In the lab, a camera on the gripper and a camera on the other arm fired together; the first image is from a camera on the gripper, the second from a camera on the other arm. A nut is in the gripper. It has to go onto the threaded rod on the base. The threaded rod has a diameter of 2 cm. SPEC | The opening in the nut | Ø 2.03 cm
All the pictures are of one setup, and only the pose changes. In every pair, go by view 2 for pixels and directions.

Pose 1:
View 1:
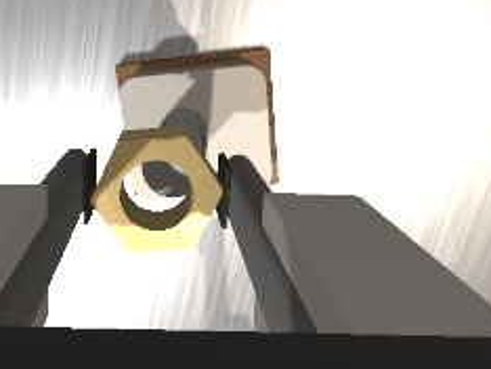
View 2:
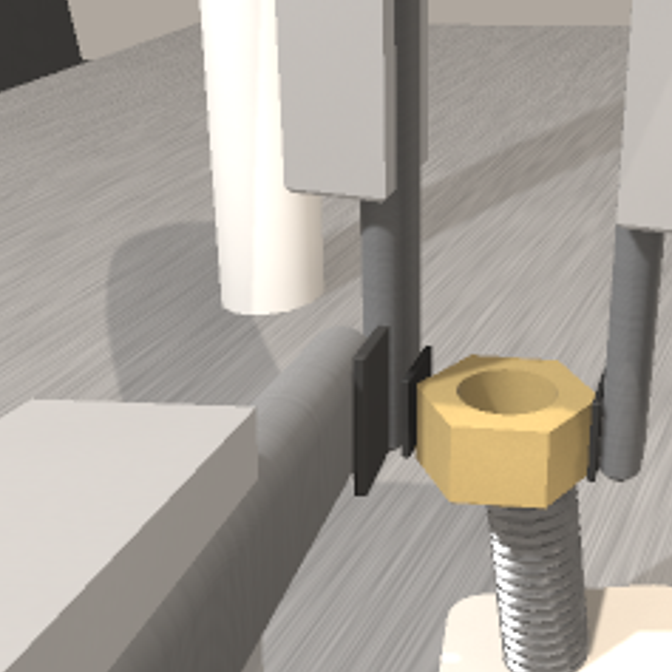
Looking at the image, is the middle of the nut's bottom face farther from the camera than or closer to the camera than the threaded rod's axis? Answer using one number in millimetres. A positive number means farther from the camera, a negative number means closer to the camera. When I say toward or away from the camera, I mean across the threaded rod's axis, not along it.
-1.9

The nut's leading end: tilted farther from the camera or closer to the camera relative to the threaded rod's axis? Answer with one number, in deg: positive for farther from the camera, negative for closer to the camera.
-1

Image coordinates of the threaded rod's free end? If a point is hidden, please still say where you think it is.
(529, 466)

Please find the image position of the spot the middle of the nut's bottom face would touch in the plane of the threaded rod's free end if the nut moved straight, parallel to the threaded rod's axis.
(506, 474)

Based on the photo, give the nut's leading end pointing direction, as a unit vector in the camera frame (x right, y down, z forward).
[-0.07, 0.91, 0.41]

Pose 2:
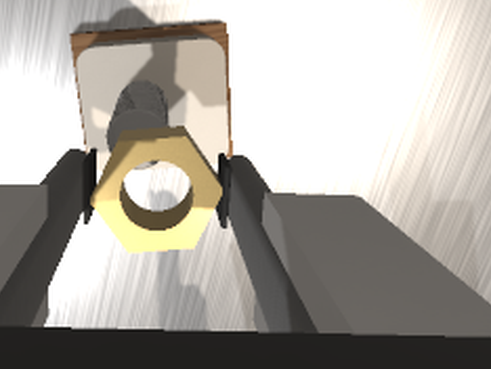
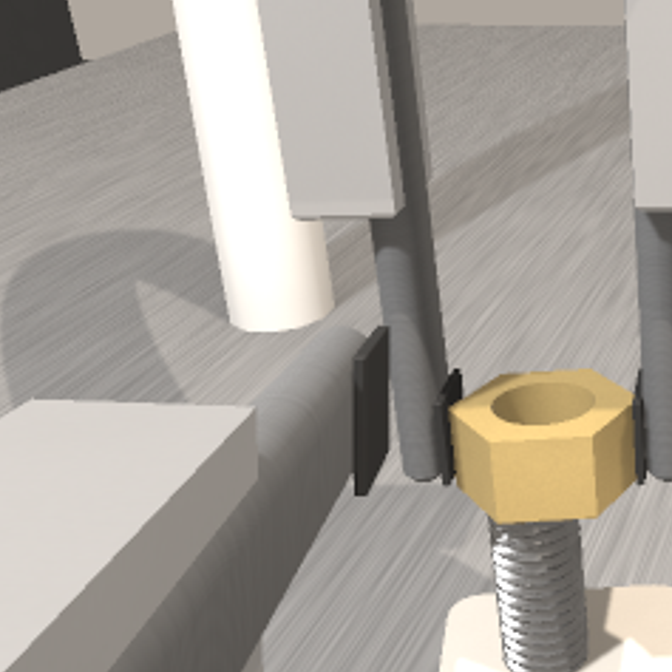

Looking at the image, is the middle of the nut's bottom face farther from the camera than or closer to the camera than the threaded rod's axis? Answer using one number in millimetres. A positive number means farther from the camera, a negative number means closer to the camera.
-12.2

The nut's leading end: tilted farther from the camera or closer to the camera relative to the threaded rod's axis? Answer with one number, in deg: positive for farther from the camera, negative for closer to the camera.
-5

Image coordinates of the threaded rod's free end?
(529, 466)

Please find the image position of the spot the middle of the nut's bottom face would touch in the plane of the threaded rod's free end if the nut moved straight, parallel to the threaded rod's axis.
(551, 497)

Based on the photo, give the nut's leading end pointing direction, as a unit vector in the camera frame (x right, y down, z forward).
[0.05, 0.93, 0.37]

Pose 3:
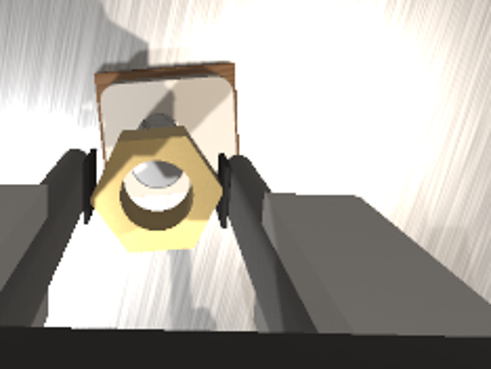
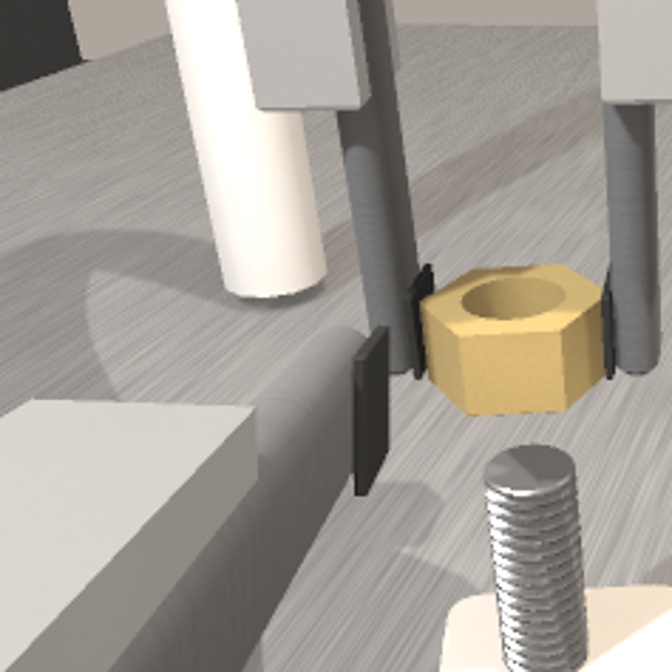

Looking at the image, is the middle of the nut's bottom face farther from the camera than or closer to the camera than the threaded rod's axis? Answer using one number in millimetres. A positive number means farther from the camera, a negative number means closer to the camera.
0.0

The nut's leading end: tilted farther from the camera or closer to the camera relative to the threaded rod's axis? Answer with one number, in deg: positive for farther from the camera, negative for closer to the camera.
0

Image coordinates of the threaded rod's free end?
(529, 466)

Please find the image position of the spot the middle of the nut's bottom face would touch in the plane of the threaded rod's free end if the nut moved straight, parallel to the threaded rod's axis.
(529, 466)

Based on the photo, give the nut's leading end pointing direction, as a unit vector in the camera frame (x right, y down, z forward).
[0.04, 0.89, 0.45]

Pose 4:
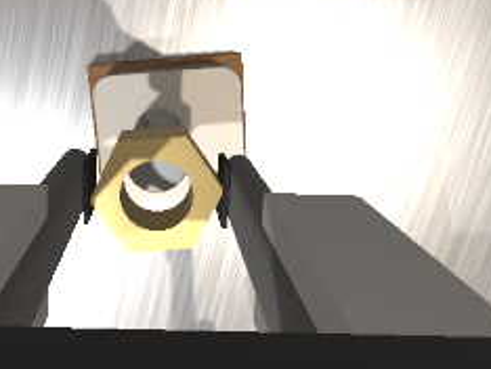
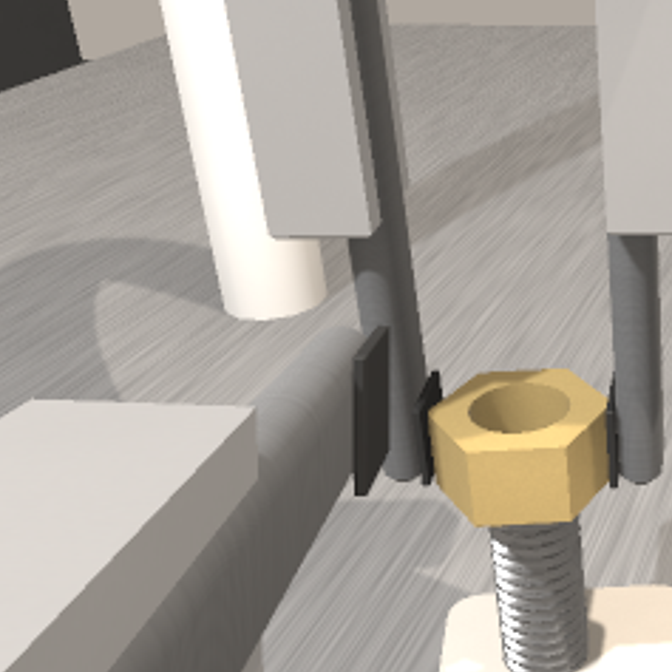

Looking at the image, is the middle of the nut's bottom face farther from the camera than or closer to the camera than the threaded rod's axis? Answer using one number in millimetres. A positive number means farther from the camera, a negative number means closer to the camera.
-5.2

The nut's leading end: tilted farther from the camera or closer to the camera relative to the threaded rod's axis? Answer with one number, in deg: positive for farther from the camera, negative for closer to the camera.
0

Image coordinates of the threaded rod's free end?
(529, 466)

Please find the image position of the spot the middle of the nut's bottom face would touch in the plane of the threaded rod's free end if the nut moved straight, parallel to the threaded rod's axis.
(526, 480)

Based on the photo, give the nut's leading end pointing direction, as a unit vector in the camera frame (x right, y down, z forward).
[0.04, 0.89, 0.45]

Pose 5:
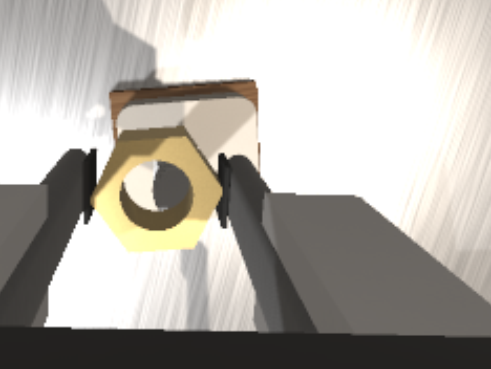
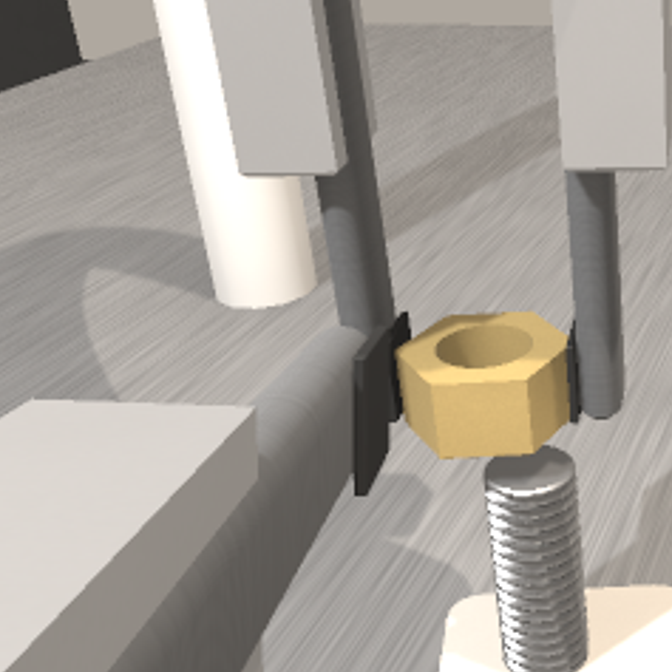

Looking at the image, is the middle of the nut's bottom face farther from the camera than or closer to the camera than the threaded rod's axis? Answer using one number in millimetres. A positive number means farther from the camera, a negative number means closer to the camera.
8.6

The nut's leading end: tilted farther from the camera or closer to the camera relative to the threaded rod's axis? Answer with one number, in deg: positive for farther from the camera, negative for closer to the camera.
0

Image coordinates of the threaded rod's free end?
(529, 466)

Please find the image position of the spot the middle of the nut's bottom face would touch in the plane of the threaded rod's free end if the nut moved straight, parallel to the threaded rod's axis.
(495, 449)

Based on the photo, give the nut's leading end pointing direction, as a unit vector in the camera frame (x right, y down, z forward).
[0.04, 0.89, 0.45]

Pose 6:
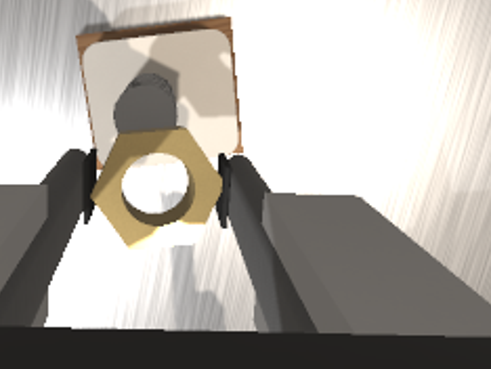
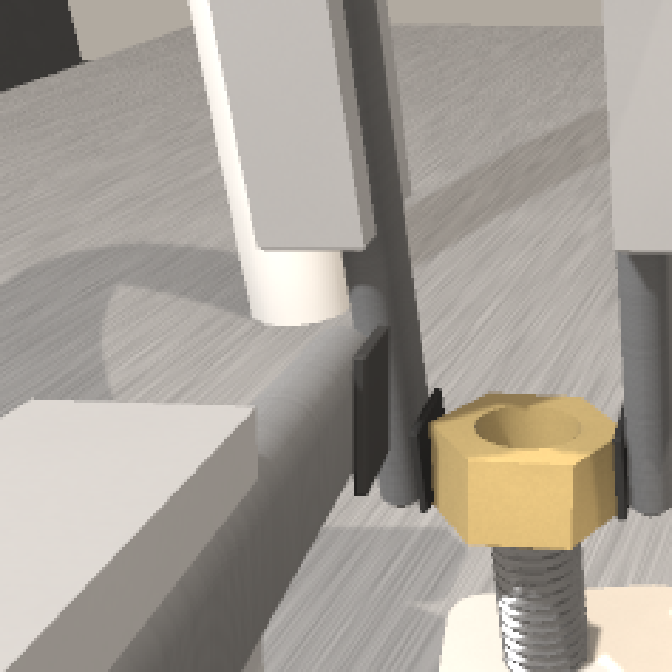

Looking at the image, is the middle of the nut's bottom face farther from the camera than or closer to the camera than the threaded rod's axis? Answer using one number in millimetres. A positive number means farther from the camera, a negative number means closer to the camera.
-19.2

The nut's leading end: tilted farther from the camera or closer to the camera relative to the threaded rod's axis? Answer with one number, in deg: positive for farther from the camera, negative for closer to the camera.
-6

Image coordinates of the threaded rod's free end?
(529, 466)

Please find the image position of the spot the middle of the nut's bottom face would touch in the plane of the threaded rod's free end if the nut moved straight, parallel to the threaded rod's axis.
(527, 519)

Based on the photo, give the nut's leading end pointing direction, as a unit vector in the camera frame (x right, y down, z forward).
[-0.04, 0.94, 0.34]
